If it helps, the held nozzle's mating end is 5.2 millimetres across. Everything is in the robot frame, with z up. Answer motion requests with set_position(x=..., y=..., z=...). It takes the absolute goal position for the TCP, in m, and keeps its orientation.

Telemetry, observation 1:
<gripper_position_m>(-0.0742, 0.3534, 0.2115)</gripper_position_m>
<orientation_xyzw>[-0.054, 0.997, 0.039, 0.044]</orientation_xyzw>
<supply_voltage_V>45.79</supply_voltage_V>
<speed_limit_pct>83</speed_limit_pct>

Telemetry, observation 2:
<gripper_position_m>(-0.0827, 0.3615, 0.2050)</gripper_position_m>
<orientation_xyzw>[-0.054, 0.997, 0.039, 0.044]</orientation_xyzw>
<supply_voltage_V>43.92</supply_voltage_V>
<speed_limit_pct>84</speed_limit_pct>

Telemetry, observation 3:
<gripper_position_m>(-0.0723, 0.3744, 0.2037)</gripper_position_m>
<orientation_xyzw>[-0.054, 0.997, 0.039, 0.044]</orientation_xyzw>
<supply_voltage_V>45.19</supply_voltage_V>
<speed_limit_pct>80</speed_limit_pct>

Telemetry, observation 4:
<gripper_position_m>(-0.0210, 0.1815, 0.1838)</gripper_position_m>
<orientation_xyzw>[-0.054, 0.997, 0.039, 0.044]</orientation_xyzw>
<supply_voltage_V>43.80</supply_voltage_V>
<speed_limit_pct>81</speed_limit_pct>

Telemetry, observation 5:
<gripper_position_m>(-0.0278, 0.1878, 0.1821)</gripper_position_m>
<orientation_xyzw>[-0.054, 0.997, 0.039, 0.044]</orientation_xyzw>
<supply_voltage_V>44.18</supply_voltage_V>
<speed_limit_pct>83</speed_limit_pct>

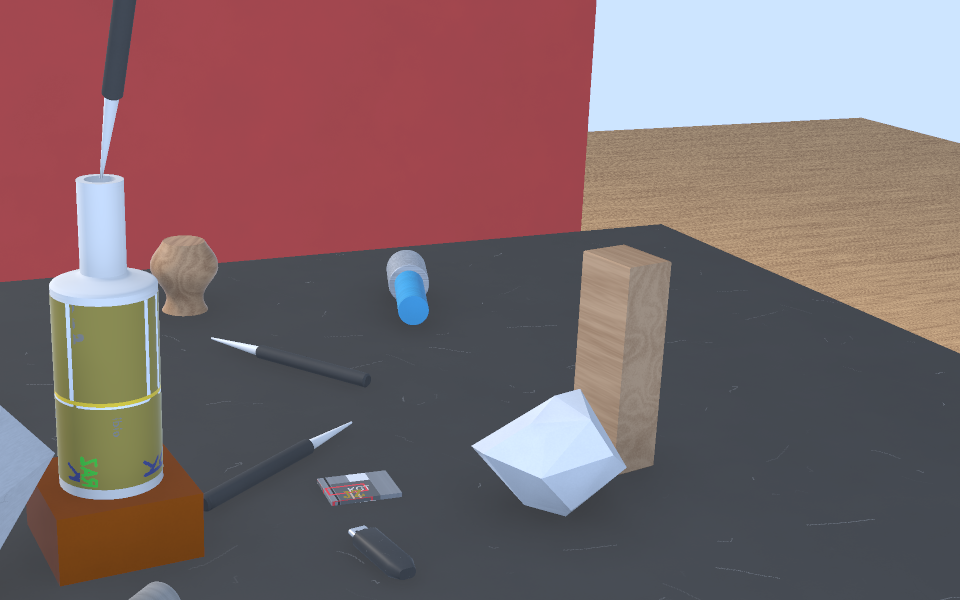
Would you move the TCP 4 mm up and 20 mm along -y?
set_position(x=-0.0278, y=0.1678, z=0.1861)
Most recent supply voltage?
44.18 V
